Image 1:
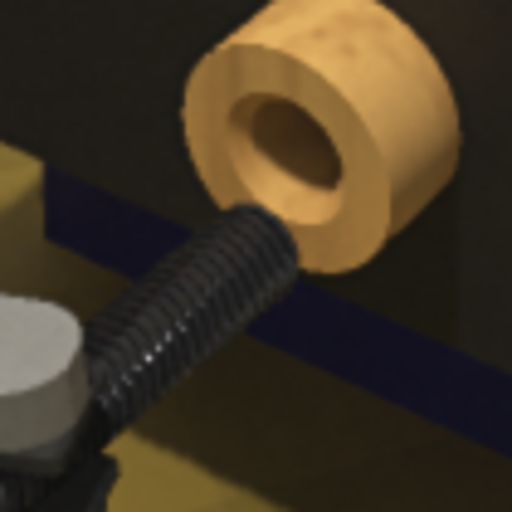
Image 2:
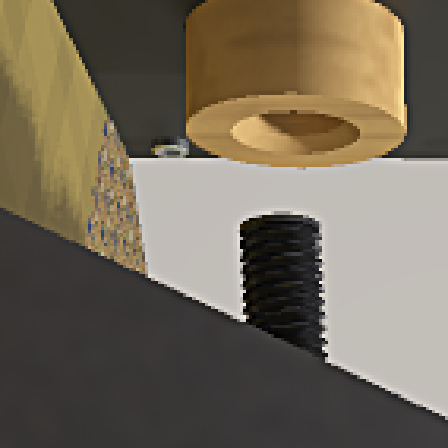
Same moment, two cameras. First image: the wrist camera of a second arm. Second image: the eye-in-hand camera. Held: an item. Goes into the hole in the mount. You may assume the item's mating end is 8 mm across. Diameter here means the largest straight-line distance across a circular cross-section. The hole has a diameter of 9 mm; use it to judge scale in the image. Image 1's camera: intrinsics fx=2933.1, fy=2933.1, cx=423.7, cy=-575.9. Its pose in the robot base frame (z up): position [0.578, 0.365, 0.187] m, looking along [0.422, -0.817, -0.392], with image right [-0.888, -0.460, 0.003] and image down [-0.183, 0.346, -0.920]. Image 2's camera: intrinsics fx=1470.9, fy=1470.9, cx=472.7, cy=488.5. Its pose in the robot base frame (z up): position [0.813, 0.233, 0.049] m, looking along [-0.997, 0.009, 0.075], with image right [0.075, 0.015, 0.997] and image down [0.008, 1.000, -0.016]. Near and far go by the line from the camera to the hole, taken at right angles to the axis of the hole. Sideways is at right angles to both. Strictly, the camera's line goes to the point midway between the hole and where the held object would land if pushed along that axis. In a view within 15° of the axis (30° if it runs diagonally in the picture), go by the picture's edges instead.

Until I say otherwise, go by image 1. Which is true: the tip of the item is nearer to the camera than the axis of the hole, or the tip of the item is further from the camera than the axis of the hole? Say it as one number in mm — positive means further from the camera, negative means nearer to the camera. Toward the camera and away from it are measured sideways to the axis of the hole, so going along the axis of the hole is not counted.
-0.7
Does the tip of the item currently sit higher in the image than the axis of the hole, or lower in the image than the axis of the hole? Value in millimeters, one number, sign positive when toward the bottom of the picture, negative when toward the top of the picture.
3.8
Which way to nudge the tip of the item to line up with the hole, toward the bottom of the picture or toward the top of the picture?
up
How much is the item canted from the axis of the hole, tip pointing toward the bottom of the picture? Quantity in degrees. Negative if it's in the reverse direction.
2
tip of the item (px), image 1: (262, 245)
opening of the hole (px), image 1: (285, 158)
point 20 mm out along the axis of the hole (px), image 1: (124, 298)
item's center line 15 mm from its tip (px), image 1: (136, 349)
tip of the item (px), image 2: (279, 224)
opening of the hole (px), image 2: (296, 133)
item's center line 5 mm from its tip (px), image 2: (282, 276)
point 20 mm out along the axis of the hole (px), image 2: (298, 344)
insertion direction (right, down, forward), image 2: [-0.02, -0.99, 0.10]
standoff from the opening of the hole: 7.7 mm
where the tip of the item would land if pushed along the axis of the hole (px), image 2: (279, 145)
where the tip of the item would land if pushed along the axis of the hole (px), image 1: (320, 192)
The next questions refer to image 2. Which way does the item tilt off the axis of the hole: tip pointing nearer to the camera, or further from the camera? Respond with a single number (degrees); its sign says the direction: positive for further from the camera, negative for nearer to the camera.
1
